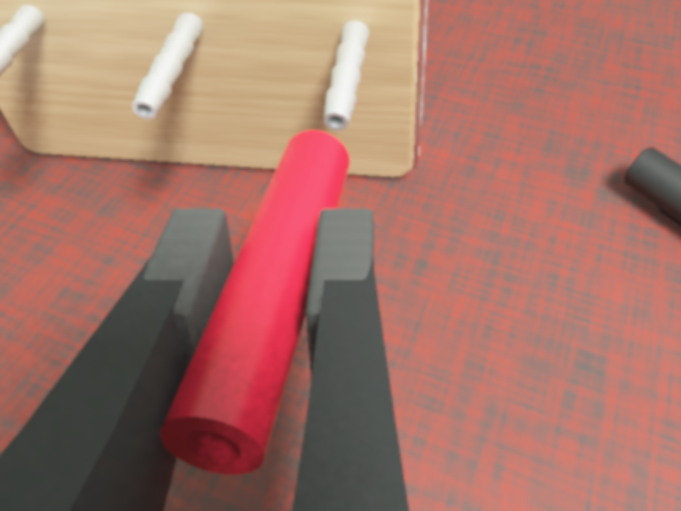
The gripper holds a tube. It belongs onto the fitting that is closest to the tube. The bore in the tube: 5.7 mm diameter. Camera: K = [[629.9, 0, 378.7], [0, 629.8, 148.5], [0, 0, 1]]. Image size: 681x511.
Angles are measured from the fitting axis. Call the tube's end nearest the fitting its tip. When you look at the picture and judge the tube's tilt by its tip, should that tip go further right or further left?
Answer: The tip should go further left.

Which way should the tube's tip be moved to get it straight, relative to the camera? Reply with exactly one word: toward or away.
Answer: toward

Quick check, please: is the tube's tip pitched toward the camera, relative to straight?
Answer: No

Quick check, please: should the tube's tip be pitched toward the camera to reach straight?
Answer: Yes

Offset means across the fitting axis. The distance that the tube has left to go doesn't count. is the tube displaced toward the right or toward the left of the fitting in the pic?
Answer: toward the left
